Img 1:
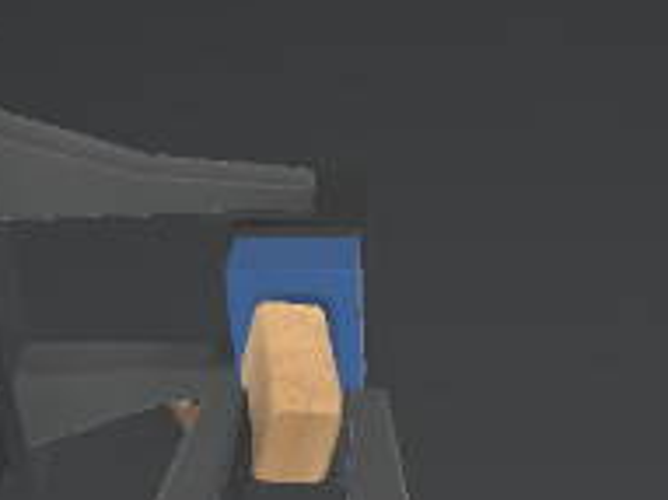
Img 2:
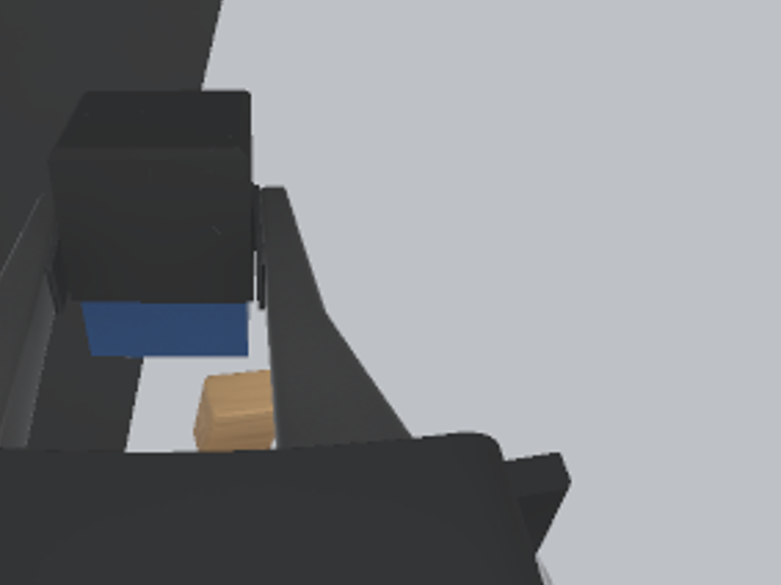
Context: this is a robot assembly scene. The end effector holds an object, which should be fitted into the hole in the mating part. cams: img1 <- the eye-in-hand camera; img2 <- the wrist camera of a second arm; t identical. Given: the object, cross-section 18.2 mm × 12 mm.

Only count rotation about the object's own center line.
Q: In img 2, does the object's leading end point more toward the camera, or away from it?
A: toward
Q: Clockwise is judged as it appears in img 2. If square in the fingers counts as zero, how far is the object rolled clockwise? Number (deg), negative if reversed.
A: -17
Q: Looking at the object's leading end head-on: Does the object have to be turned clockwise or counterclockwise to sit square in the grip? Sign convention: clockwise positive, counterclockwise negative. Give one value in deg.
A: 17
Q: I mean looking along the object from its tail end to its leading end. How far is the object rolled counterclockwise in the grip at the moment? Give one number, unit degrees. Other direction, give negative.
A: -17
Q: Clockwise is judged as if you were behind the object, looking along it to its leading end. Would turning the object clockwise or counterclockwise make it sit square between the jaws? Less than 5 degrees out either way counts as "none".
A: counterclockwise
